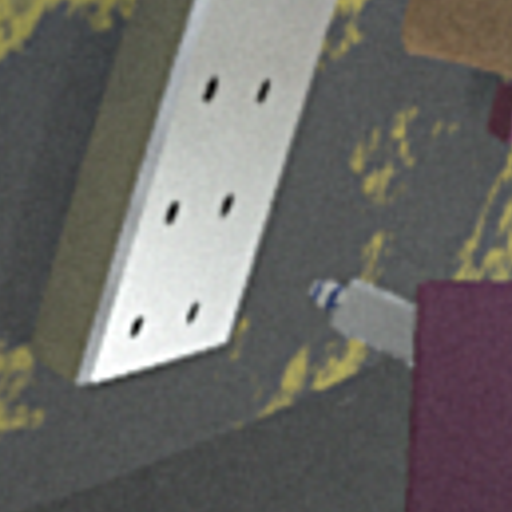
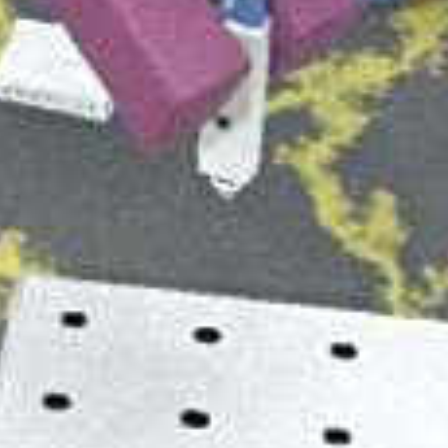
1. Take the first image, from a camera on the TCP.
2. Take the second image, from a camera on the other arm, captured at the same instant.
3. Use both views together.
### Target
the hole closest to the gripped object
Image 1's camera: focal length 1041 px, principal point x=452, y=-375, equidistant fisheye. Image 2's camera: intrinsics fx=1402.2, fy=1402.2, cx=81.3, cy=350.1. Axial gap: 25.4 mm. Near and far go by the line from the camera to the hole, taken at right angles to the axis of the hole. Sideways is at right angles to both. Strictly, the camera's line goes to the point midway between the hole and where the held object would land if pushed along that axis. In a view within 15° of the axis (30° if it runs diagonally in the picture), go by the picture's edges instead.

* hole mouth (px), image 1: x=172, y=212
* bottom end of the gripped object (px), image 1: x=313, y=289
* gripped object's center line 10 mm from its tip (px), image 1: x=383, y=321
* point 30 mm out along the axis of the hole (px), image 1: x=360, y=303
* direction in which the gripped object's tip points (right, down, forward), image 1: [-0.88, -0.12, 0.46]
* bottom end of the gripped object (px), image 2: x=225, y=192
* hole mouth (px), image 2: x=207, y=335
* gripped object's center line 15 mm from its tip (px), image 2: x=232, y=105
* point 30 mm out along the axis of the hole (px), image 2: x=216, y=193
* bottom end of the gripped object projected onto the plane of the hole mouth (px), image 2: x=216, y=310
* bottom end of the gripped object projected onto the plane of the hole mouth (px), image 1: x=154, y=209

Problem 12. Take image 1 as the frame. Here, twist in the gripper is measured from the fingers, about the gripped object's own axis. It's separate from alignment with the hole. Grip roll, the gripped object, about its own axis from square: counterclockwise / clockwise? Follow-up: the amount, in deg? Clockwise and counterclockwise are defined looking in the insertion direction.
Hard to tell from this view: somewhere between 3° counterclockwise and 45° counterclockwise. I'd look again from closer, or from another side.

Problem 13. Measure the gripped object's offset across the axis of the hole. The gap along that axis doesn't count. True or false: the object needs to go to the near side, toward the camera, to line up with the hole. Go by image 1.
False

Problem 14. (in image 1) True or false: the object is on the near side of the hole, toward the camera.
True

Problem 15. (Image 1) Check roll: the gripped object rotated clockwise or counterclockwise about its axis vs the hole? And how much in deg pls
Unclear from this view: probably between 36° clockwise and 5° counterclockwise. I'd look again from closer, or from another side.

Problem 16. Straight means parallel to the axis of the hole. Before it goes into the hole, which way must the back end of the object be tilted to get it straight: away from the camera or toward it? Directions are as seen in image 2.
The back end must be tilted 2° toward the camera.

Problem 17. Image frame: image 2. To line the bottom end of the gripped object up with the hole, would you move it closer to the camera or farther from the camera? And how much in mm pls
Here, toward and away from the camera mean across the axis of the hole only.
4.5 mm closer

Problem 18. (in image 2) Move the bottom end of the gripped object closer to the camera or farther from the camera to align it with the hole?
closer
